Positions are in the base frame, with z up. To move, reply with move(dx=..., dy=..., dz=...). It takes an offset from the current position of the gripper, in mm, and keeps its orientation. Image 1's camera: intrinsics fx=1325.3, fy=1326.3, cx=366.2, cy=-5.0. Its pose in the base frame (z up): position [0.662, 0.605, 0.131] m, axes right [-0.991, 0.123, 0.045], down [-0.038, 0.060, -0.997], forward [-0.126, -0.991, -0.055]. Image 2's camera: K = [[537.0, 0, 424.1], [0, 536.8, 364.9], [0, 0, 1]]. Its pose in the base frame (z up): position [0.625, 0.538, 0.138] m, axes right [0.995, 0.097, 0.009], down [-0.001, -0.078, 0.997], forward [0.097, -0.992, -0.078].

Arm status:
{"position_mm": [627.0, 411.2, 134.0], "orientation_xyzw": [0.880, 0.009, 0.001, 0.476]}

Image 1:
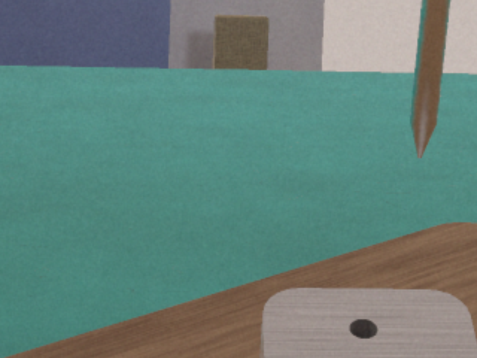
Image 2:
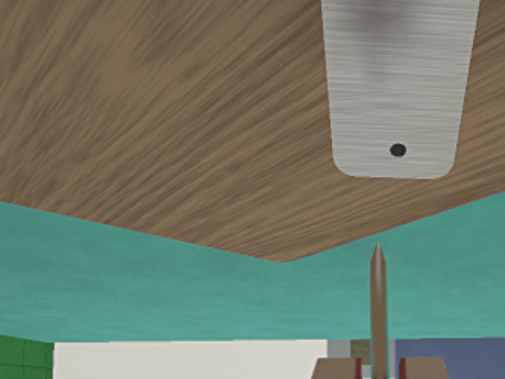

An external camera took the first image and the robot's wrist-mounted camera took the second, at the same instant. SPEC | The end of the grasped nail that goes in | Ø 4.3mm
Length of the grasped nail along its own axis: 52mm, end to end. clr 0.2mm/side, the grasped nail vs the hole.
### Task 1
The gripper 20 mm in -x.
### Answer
move(dx=-20.0, dy=0.0, dz=0.0)
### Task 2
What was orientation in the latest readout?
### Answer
[0.880, 0.009, 0.001, 0.476]
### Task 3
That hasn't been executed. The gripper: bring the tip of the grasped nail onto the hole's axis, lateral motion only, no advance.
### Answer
move(dx=6.1, dy=2.2, dz=-1.0)
